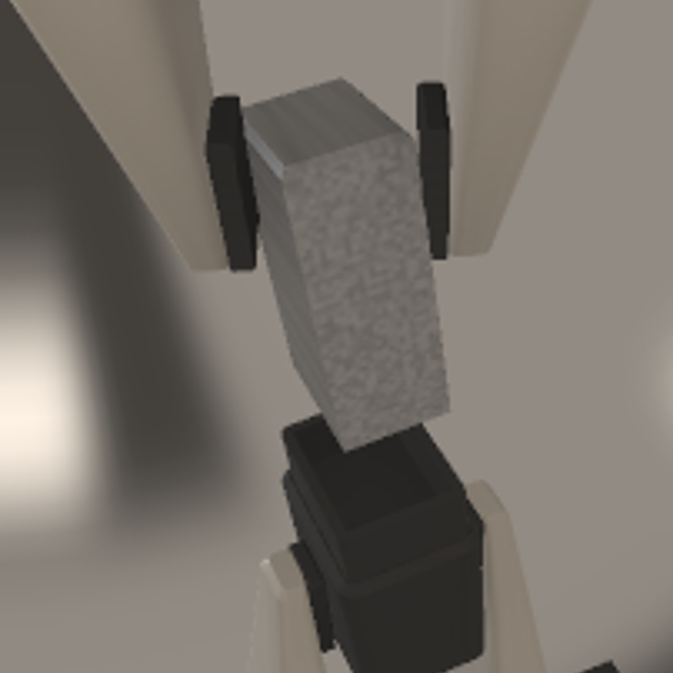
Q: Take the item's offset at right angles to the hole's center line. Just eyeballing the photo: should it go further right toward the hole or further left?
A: It should go further left.

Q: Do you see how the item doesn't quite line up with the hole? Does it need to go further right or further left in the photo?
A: It needs to go further left.

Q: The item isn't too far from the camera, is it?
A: No, it isn't.

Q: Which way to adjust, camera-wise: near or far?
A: Far.

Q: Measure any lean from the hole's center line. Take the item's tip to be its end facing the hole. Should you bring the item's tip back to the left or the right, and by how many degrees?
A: The left, 2°

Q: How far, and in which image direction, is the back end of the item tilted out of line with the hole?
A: 2° to the left

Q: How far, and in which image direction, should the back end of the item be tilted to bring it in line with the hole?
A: 2° to the right

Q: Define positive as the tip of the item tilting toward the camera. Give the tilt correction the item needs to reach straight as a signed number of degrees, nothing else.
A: -3

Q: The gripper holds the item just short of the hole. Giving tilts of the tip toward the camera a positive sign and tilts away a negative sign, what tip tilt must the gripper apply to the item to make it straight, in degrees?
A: -3°

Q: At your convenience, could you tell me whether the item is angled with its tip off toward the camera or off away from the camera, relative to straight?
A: Toward

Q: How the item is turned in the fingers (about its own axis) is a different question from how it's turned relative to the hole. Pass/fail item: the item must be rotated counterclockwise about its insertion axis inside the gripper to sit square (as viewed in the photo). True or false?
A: False

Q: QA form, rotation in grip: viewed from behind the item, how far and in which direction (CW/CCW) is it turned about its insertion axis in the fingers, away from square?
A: 21° CCW
